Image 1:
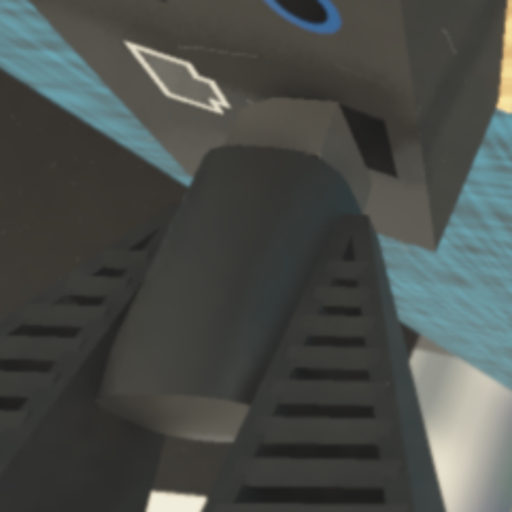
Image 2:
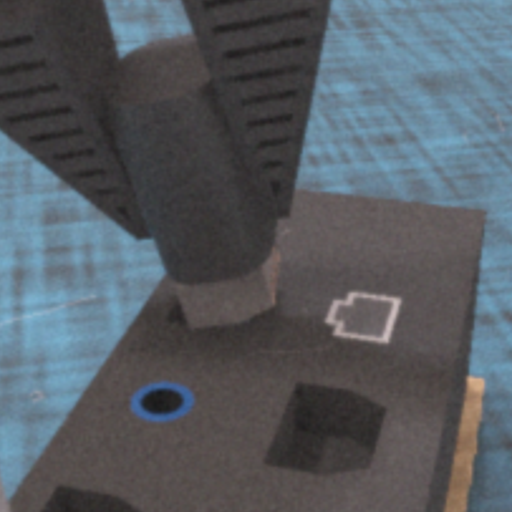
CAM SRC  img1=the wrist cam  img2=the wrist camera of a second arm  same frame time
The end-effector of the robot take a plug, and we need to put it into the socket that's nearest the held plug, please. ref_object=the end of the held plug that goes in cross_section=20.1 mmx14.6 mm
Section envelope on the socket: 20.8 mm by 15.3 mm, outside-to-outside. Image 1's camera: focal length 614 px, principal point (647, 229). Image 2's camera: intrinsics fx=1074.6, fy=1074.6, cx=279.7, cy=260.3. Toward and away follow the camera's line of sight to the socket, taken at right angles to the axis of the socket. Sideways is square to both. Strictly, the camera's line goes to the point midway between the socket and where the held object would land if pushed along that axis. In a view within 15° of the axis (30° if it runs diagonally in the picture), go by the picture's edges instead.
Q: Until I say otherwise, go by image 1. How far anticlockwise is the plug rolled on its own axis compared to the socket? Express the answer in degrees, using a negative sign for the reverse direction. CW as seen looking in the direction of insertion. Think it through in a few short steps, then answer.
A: Across its tip, its midline runs from (260, 138) to (357, 144)
Matched to the socket, that would run from (258, 133) to (358, 149)
So it's rolled about 9° anticlockwise
=> +9
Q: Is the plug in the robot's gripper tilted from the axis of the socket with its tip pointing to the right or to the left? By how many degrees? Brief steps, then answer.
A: Tip at (309, 141)
30 mm back along its center line: (245, 314)
If it were straight, that would be at (209, 317)
The difference has a component of 30.6 px to the right
At about 8.45 px/mm, that's 30.6 / 8.45 = 3.6 mm
Its back end leans asin(3.6 / 30) = 7° that way, so its tip points to the left
=> left, 7°
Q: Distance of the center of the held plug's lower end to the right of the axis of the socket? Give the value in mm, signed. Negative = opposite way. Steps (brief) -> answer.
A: Tip at (309, 141), socket at (346, 136)
Gap along the axis ≈ 4.1 mm
Pushed straight in, it lands at (320, 120)
Its miss has a component of 29.7 px to the left
Scale that way ≈ 6.86 px/mm
Offset = 29.7 / 6.86 = 4.3 mm
=> -4.3
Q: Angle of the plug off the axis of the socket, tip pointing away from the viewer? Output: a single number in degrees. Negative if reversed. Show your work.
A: If it were straight, the plug would be seen about 68° from end-on
It's seen about 55° from end-on
Its back end leans 68 - 55 = 13° toward the viewer, so its tip points away from the viewer
=> +13
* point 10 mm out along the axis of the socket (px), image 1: (319, 187)
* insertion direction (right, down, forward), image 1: [0.23, -0.88, 0.42]
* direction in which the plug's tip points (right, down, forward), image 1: [-0.01, -0.85, 0.53]
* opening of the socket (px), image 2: (223, 296)
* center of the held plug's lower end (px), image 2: (237, 287)
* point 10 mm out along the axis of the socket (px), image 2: (221, 248)
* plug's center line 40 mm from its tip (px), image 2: (172, 91)
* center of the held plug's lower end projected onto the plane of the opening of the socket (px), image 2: (238, 306)
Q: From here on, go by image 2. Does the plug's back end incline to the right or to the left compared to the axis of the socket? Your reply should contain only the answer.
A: left
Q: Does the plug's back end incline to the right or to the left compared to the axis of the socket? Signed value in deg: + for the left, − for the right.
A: +14
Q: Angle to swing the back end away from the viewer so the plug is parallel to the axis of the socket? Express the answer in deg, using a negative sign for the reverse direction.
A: +6
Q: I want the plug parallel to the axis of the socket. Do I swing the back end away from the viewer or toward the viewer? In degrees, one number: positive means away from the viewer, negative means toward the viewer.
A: +6
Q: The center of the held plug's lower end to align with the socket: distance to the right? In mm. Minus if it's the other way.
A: -2.7
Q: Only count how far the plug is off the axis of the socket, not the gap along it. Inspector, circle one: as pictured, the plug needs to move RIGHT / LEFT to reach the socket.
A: Left
